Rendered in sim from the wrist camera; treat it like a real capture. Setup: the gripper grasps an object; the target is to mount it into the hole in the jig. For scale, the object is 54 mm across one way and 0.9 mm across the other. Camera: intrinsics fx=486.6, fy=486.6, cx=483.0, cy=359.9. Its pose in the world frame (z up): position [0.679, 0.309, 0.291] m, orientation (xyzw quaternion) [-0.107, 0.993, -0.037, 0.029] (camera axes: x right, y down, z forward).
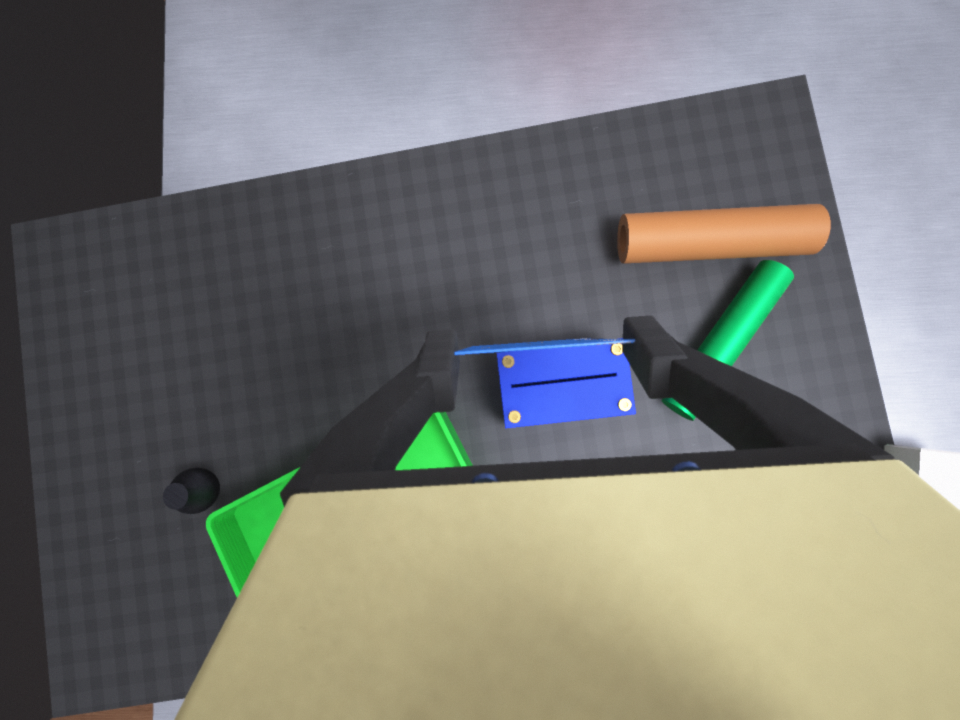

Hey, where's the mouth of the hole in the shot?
[563, 380]

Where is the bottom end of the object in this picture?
[529, 343]

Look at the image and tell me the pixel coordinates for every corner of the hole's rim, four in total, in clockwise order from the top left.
[512, 384], [615, 372], [615, 376], [512, 387]

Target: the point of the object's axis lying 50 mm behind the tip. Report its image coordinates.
[536, 345]

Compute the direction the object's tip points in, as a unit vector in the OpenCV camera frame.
[0.04, -0.05, 1.00]

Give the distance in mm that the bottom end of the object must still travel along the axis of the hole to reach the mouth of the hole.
Hard to tell when looking along the axis: about 4 to 31 mm. A side view would help.

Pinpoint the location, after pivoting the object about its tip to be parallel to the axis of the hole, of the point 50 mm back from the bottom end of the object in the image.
[535, 327]

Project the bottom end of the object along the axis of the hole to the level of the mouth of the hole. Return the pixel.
[527, 348]

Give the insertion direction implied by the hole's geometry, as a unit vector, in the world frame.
[0.00, 0.00, -1.00]

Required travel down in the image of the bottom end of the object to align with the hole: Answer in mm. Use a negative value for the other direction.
16.7

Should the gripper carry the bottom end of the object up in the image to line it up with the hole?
no

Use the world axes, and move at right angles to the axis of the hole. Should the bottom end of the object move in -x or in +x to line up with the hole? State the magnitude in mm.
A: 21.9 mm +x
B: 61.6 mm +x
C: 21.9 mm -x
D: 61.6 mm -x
C

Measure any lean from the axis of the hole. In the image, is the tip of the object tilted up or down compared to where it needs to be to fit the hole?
up

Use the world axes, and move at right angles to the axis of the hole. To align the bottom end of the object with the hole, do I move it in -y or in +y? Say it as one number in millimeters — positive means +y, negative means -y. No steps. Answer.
12.3

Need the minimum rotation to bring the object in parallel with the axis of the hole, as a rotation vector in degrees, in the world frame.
[7, 2, 0]

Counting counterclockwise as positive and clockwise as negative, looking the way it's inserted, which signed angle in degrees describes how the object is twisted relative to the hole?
-3°

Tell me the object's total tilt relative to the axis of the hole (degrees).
7°
